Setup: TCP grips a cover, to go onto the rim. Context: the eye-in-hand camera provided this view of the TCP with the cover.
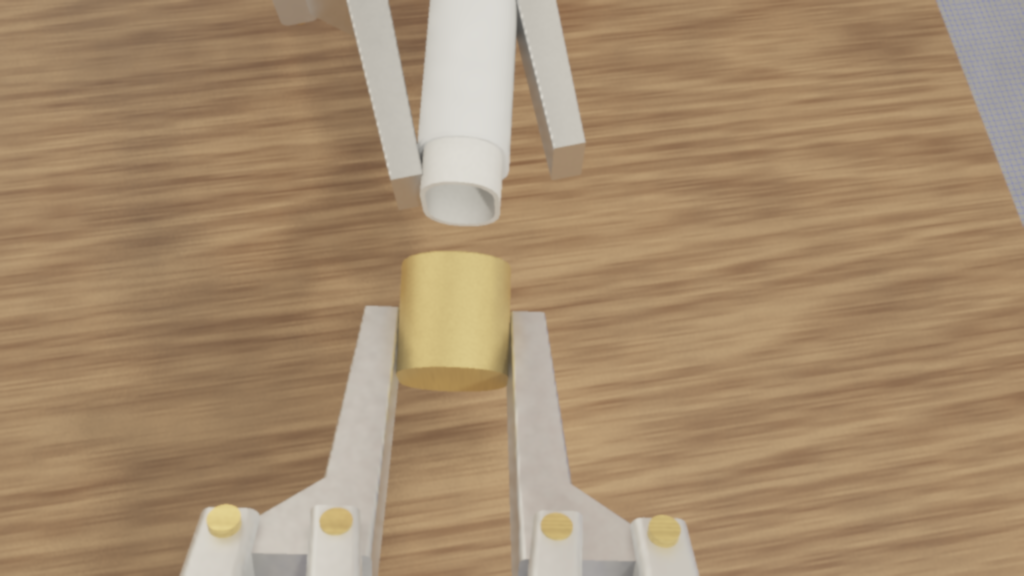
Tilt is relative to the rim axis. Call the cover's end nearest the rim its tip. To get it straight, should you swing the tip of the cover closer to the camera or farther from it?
farther
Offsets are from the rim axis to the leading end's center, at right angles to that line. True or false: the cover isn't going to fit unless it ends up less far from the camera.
False
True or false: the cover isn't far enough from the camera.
True
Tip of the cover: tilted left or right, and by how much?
Left by 1.8°
